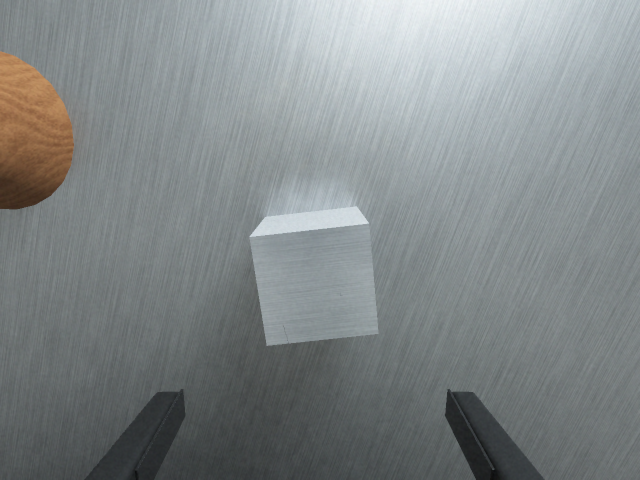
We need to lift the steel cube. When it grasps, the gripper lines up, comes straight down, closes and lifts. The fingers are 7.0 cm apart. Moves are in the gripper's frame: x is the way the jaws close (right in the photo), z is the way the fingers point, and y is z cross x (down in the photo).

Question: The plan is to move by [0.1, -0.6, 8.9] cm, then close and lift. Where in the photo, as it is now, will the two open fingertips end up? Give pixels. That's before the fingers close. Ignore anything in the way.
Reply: [246, 274] and [388, 275]

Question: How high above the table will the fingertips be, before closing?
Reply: 3.7 cm

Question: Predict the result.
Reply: It's held firmly, and lifts cleanly.

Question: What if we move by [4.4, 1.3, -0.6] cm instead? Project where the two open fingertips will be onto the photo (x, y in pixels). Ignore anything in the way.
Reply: [348, 461] and [616, 461]

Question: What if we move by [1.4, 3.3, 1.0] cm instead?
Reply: [247, 473] and [470, 472]

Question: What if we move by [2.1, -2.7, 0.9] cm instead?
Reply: [263, 295] and [518, 295]

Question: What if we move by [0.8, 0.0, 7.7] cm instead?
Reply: [258, 295] and [408, 296]
